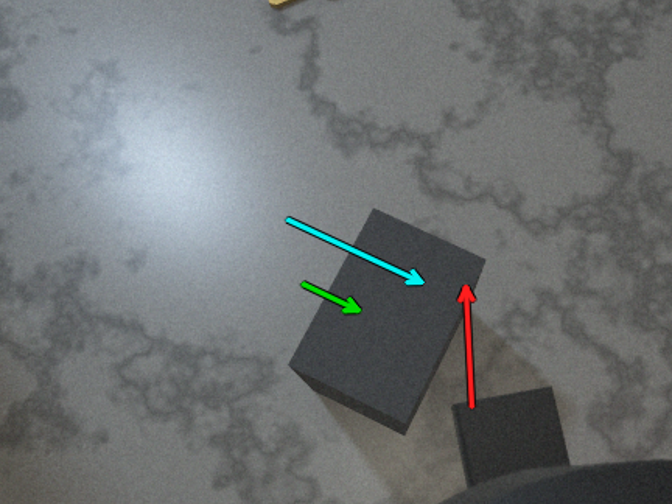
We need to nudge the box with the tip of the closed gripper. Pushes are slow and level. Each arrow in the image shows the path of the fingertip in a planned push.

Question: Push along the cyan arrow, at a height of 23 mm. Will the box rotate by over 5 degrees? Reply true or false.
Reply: true
